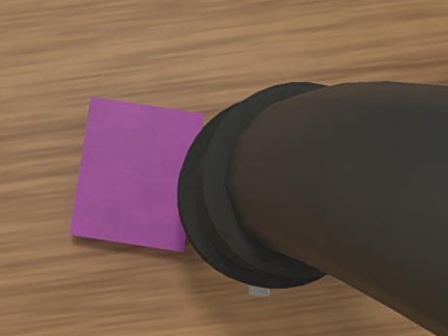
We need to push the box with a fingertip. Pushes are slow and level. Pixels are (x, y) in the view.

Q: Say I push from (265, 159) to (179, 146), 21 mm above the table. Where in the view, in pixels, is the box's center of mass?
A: (137, 175)

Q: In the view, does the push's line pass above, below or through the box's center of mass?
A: Above it

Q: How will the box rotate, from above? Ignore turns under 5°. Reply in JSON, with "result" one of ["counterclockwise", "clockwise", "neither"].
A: {"result": "counterclockwise"}
